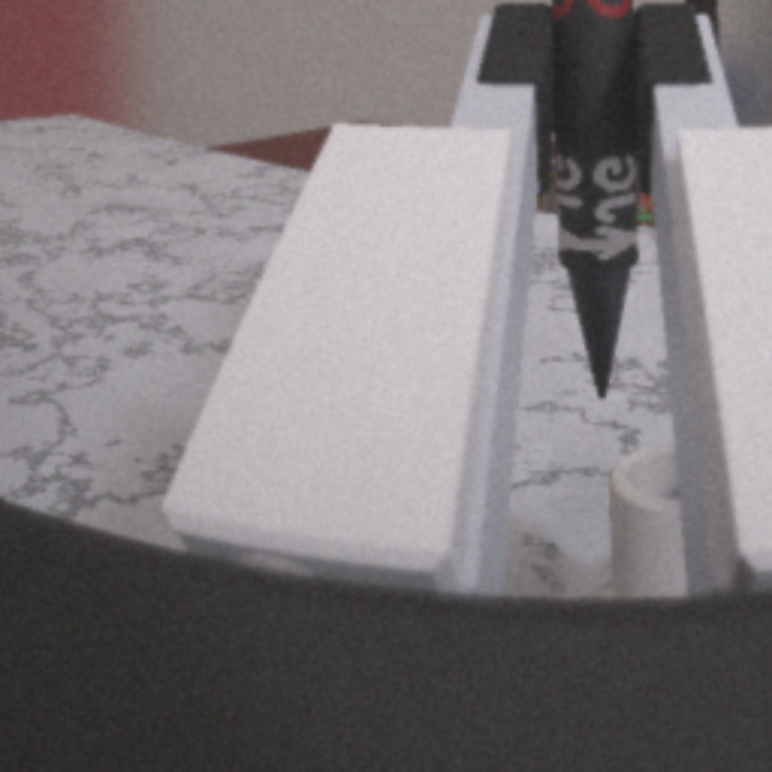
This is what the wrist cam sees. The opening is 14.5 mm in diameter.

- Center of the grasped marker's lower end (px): (602, 397)
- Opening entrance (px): (674, 474)
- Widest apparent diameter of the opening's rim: 93 px
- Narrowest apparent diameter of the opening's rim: 47 px
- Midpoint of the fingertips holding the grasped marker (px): (594, 59)
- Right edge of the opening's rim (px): (720, 472)
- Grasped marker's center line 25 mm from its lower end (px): (598, 256)
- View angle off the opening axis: 57°

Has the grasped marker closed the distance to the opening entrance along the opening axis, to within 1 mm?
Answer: No
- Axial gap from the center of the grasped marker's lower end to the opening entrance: 10.4 mm
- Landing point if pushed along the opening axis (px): (603, 450)
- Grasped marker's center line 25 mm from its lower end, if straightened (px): (598, 256)
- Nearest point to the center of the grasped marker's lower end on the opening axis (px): (674, 419)

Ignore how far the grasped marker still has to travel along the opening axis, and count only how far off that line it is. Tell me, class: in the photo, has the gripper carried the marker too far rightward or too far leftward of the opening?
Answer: It has carried it too far leftward.

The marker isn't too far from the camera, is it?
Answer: Yes, it is.
